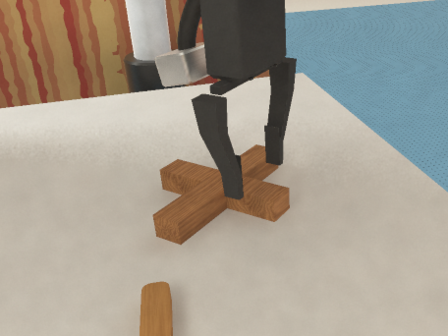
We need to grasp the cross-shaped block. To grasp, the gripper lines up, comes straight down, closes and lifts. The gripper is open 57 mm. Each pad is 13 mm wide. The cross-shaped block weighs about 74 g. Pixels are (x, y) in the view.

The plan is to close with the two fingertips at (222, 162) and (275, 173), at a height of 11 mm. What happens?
It's held firmly, and lifts cleanly.
